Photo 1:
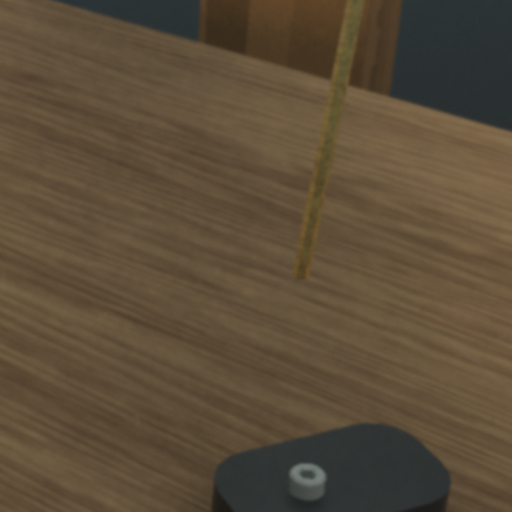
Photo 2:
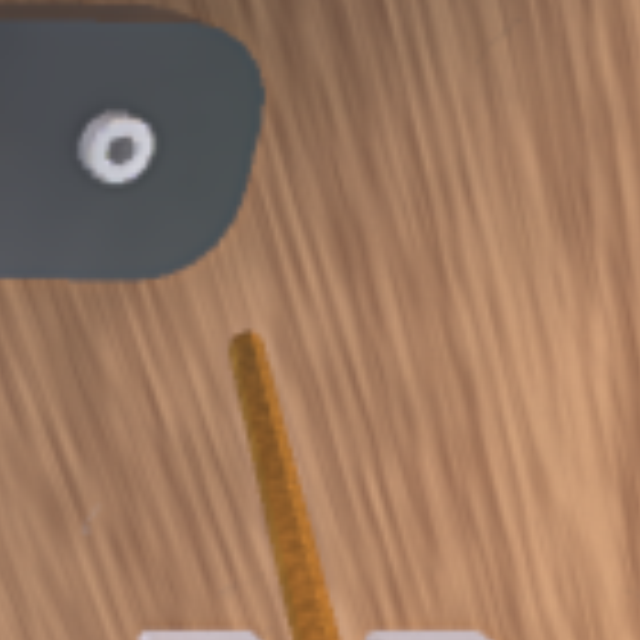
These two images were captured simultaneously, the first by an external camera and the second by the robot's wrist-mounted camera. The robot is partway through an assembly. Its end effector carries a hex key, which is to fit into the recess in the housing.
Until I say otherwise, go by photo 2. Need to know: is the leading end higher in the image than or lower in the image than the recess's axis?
Lower
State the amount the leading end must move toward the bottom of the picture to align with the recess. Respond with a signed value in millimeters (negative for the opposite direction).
-9.6
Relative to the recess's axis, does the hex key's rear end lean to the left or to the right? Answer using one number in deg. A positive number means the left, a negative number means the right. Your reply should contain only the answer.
13
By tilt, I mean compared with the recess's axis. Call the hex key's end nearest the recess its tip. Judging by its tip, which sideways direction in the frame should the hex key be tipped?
Left
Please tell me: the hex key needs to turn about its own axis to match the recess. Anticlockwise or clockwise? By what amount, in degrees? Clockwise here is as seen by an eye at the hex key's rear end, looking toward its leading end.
Unclear from this view: somewhere between 16 degrees clockwise and 14 degrees anticlockwise. I'd look again from closer, or from another side.
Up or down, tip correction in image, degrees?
Down 10°
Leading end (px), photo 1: [300, 277]
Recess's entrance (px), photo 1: [307, 473]
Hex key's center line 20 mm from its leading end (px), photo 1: [320, 174]
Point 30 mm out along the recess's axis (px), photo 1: [323, 342]
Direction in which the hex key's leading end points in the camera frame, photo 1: [-0.18, 0.96, 0.20]
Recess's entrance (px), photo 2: [122, 151]
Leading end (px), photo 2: [245, 344]
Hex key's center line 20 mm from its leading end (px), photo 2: [271, 453]
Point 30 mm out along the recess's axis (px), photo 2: [226, 218]
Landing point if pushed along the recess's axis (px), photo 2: [109, 237]
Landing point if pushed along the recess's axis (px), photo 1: [281, 446]
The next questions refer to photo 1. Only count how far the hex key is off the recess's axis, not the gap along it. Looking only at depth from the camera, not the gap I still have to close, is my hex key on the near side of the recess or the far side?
It's on the far side.
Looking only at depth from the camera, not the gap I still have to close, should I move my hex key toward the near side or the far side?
Toward the near side.
